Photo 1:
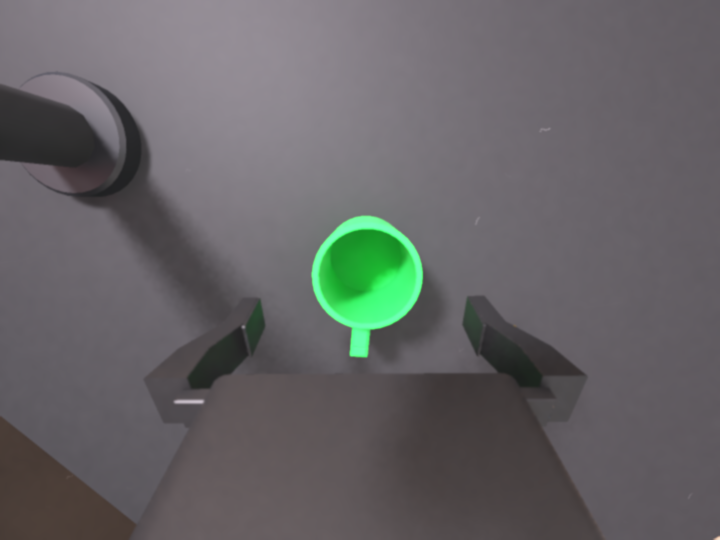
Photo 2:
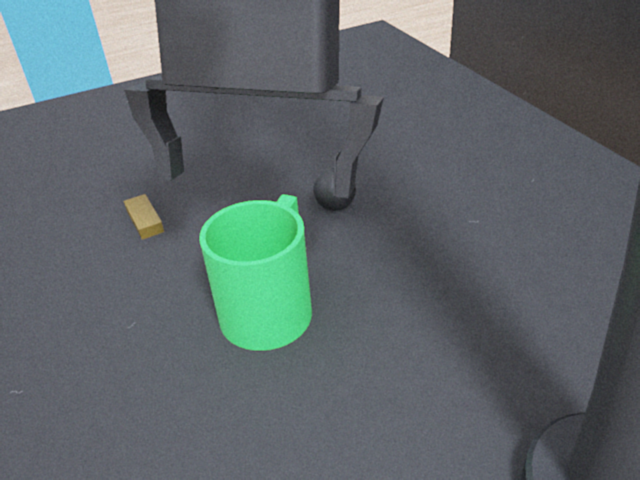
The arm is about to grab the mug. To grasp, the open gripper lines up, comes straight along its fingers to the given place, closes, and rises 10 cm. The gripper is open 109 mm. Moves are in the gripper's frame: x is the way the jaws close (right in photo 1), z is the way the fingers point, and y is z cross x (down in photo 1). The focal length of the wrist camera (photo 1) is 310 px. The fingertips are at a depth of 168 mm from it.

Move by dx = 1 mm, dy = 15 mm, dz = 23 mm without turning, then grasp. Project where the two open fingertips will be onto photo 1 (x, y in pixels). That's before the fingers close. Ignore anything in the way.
[278, 311] and [451, 309]

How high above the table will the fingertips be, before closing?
85 mm

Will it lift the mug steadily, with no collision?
No
